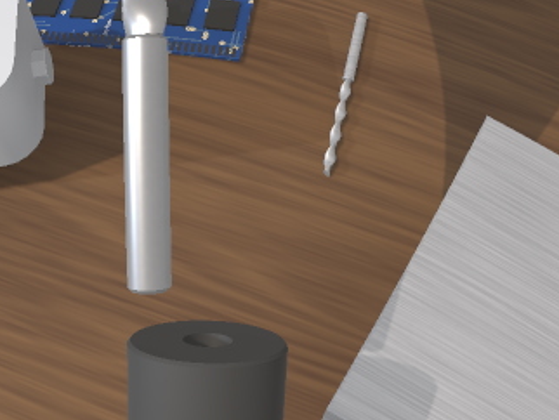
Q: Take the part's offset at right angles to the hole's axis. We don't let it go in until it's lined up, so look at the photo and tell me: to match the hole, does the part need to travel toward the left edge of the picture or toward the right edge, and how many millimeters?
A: Toward the right edge, 6.9 mm
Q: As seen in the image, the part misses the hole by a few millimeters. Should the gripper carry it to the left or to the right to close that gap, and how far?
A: To the right, 6.9 mm
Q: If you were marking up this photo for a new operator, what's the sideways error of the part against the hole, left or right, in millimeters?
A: Left, 6.9 mm
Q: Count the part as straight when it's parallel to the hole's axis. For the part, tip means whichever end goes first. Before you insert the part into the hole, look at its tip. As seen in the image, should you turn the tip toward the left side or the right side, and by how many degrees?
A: The left side, 2 degrees
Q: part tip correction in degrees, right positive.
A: -2
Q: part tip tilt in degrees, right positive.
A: 2
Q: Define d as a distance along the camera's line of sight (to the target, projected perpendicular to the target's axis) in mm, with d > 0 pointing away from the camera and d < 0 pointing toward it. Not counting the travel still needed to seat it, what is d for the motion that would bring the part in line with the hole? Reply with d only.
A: 2.9
